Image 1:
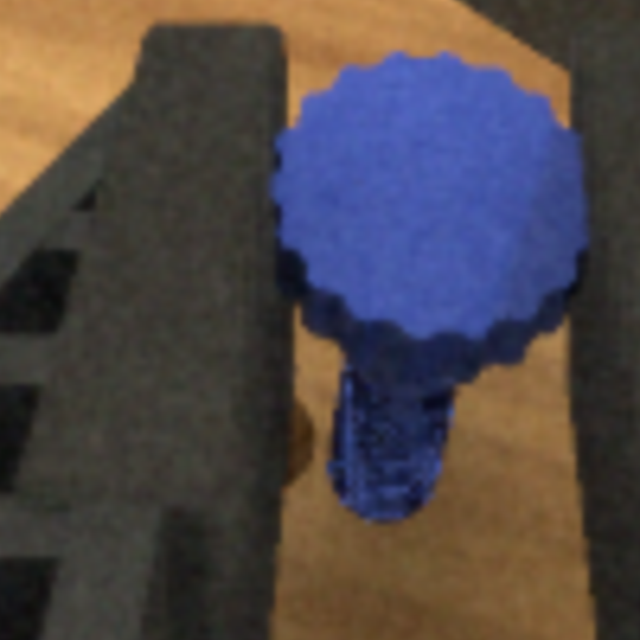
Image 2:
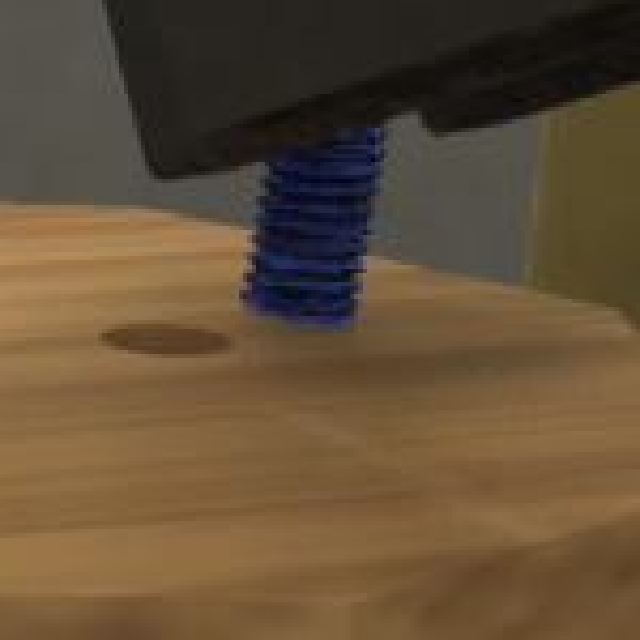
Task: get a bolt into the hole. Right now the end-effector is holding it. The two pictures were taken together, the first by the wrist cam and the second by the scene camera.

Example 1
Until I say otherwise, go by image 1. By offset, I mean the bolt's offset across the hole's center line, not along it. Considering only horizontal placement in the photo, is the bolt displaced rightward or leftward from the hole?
It's displaced rightward.

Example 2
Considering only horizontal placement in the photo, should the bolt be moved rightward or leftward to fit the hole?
It should be moved leftward.

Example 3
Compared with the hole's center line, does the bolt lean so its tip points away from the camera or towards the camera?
away

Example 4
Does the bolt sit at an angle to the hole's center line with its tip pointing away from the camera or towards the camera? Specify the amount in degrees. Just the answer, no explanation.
away, 4°

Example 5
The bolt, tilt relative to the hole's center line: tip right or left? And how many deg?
left, 5°

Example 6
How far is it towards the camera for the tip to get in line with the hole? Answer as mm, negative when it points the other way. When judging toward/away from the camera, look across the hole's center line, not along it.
-3

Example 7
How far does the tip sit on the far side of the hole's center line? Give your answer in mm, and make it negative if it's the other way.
-3

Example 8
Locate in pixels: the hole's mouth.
[256, 439]

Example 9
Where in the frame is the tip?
[382, 470]

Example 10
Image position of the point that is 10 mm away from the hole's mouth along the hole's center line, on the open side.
[244, 336]

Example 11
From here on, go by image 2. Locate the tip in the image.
[296, 311]

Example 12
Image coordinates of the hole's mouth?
[168, 340]

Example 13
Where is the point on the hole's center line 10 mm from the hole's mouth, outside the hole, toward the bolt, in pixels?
[178, 139]

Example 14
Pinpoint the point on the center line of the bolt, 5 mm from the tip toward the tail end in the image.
[314, 213]

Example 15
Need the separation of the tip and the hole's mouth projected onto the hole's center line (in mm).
1 mm

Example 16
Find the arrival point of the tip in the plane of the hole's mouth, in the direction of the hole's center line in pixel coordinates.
[295, 330]

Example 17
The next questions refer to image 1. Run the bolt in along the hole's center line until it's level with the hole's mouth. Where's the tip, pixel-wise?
[382, 479]

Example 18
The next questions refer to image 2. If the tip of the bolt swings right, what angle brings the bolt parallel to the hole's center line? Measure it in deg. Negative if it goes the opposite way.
7

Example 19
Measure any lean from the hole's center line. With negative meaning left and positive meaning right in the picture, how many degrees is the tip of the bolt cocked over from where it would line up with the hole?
-7°

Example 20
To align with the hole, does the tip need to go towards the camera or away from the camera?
towards
